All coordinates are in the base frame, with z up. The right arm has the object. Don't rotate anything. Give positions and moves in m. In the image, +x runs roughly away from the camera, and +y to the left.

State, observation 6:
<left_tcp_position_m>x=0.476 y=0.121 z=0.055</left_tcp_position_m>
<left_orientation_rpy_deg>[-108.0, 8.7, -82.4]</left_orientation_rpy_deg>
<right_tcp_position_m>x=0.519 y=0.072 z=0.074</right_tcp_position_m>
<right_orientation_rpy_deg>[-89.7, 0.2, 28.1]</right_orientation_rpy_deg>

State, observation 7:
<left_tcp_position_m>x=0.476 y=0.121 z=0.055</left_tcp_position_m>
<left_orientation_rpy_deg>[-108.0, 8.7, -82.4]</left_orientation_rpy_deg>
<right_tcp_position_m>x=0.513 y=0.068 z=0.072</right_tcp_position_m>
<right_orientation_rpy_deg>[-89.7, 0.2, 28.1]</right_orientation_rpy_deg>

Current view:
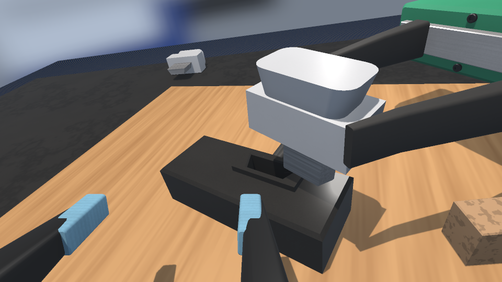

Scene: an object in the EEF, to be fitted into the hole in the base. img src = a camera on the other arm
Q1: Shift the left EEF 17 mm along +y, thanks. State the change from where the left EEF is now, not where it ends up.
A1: x=0.000 y=0.017 z=0.000
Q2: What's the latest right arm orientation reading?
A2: [-89.7, 0.2, 28.1]
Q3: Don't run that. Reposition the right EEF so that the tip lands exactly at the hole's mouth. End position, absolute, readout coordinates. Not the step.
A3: x=0.521 y=0.088 z=0.070
